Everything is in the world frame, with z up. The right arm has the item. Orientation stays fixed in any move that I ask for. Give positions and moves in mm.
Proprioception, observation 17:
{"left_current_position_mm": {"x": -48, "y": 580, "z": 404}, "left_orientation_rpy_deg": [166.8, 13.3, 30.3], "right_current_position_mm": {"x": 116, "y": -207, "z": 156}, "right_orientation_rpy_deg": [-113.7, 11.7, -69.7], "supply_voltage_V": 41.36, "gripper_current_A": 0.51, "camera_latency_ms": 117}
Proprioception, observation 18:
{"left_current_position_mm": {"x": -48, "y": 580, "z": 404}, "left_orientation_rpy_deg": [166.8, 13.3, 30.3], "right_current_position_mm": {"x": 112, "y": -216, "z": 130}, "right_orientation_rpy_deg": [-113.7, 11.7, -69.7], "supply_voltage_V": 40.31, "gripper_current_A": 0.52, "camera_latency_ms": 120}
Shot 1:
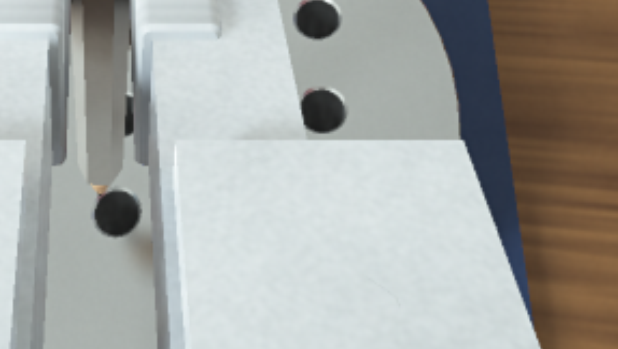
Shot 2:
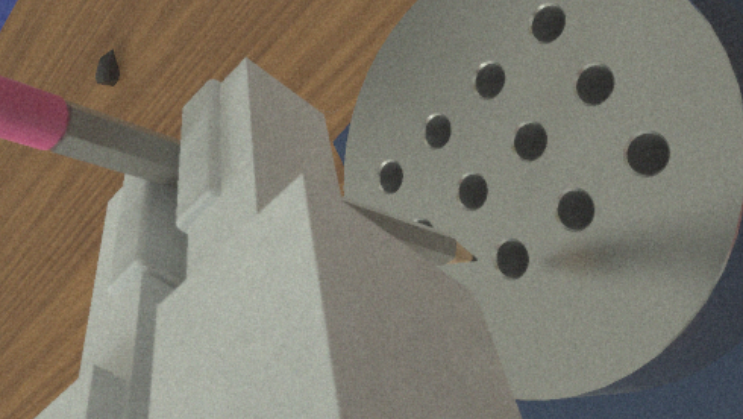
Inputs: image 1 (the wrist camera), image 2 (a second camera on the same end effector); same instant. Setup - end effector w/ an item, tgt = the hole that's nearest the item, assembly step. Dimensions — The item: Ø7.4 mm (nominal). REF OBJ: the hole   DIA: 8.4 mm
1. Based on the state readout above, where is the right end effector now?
{"x": 112, "y": -216, "z": 130}

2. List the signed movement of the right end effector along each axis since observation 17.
{"x": -4, "y": -9, "z": -26}

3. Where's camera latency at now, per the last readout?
120 ms

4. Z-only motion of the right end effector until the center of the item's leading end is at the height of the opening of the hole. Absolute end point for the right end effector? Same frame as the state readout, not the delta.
{"x": 112, "y": -216, "z": 118}
